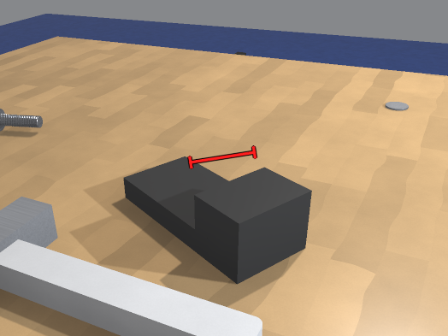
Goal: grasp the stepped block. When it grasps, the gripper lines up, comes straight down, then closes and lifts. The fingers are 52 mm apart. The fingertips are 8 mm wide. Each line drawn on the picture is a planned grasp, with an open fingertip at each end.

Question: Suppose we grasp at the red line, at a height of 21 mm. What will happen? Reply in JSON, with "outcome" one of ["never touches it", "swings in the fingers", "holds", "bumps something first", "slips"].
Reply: {"outcome": "never touches it"}
